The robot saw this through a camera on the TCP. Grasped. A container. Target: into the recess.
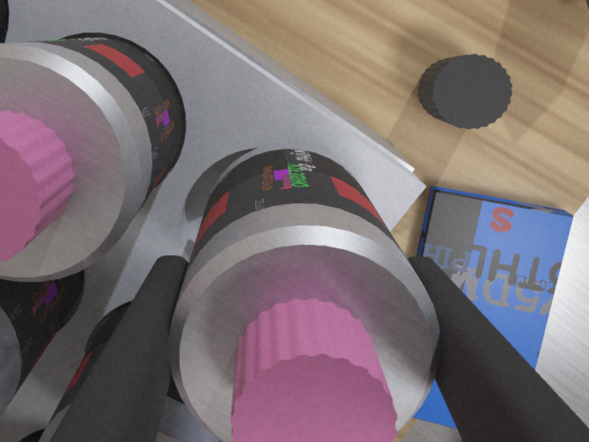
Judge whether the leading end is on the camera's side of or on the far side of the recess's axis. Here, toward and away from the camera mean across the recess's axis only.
camera's side
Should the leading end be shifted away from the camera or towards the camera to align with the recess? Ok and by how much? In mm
away, 3 mm
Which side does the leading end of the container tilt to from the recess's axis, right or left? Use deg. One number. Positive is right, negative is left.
0
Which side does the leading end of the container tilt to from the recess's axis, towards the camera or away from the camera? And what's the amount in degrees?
0°
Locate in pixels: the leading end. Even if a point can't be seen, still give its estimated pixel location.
[286, 218]
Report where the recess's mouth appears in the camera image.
[264, 228]
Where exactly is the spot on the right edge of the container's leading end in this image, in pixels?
[358, 213]
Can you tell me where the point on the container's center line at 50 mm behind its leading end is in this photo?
[302, 343]
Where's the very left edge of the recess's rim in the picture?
[181, 234]
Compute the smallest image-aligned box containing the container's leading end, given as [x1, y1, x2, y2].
[214, 148, 358, 284]
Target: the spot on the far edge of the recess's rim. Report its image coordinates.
[270, 304]
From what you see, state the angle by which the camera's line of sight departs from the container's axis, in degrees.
23°
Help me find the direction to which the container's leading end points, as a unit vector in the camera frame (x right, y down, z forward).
[0.01, -0.21, 0.98]
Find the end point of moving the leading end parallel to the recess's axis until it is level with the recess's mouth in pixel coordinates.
[286, 216]
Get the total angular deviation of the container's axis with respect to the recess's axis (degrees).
0°
